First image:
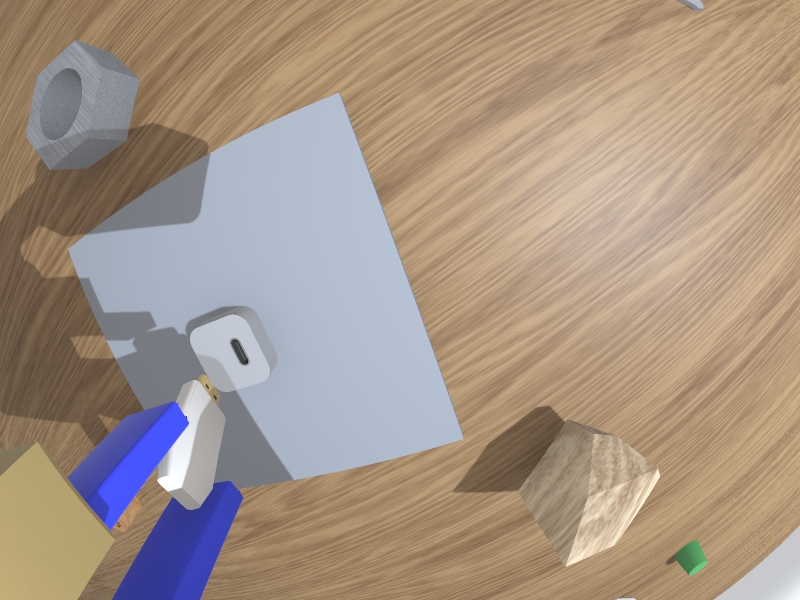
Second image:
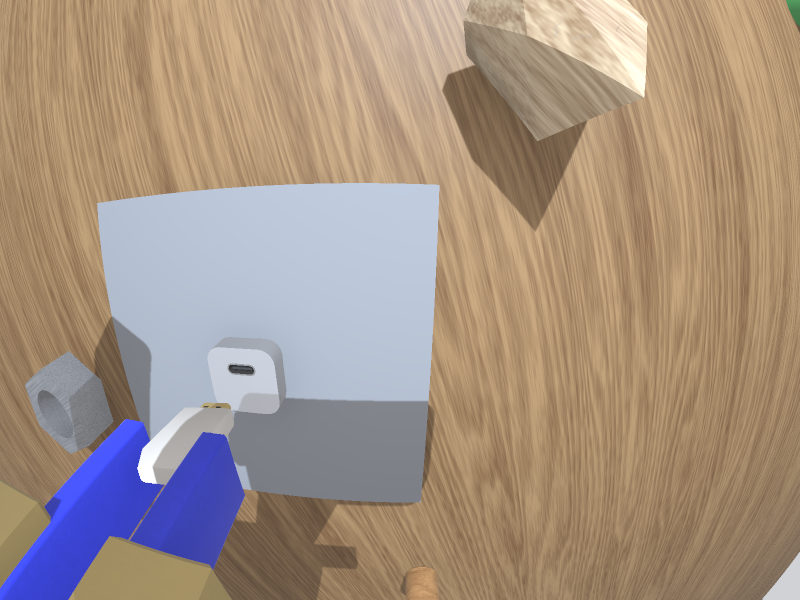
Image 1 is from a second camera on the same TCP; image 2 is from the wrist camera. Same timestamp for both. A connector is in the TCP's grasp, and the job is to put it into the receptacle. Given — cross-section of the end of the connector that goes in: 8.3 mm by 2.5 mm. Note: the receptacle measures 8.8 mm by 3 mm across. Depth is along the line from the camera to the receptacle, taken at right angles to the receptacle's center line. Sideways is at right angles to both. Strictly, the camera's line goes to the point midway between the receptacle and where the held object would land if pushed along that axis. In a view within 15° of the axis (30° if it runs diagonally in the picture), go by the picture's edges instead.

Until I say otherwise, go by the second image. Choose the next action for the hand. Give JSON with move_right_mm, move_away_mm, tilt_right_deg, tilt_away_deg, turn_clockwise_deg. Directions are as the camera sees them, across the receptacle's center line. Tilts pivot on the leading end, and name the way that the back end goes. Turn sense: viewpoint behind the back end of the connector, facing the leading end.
{"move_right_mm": -1.0, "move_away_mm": -0.4, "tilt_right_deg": 2, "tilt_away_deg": 15, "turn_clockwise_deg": 1}
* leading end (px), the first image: [209, 386]
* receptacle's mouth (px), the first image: [239, 352]
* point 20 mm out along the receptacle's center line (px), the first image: [211, 384]
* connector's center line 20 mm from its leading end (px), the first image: [194, 436]
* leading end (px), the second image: [216, 406]
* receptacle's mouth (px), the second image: [241, 369]
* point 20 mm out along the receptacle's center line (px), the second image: [214, 403]
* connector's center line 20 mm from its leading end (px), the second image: [190, 438]
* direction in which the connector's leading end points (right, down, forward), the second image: [-0.15, -0.09, 0.98]
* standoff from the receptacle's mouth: 19.9 mm
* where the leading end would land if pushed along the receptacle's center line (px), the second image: [243, 372]
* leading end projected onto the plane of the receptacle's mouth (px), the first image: [237, 354]
